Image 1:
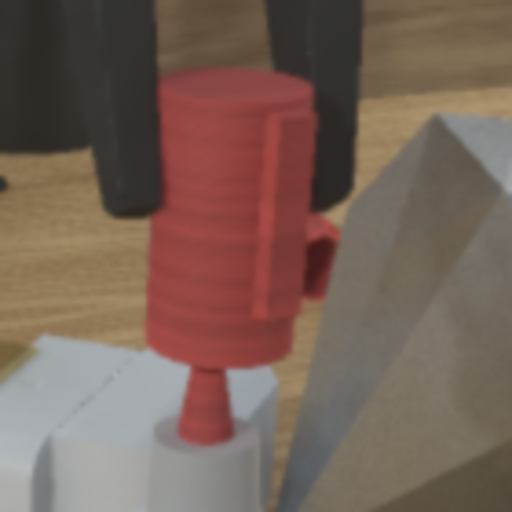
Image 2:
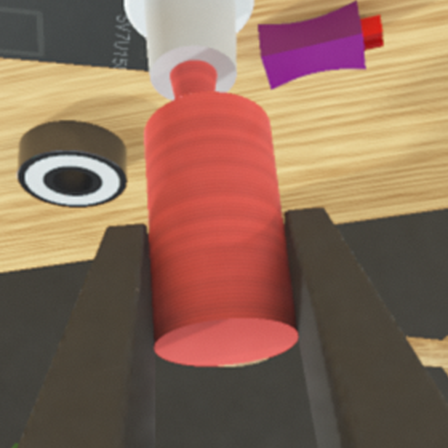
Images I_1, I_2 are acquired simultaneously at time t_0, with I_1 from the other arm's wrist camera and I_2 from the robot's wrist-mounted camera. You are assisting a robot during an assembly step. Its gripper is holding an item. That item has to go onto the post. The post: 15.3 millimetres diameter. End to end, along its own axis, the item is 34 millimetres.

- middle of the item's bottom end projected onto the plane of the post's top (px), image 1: (217, 360)
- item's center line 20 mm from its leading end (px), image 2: (218, 250)
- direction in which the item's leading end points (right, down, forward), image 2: [-0.08, -0.93, 0.36]
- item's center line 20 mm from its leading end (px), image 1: (228, 194)
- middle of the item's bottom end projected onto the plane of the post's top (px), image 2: (206, 118)
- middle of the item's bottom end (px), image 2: (207, 131)
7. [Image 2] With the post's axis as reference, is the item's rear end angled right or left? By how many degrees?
1 degree right
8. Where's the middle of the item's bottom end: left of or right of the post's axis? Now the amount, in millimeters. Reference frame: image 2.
2 mm right
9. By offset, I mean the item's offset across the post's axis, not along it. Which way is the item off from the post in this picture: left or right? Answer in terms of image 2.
right
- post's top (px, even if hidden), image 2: (196, 126)
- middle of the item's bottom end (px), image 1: (218, 343)
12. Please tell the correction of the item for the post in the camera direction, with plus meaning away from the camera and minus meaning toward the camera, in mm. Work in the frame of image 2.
+2 mm
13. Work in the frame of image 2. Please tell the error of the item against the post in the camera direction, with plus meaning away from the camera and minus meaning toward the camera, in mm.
-2 mm
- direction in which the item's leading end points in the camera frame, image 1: [-0.05, 0.94, 0.35]
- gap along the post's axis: 2 mm
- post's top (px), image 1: (208, 366)
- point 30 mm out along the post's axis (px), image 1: (217, 140)
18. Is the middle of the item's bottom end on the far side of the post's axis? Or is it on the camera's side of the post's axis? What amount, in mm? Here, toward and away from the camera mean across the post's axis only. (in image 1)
2 mm to the far side
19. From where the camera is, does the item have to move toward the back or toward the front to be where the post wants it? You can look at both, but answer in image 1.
front
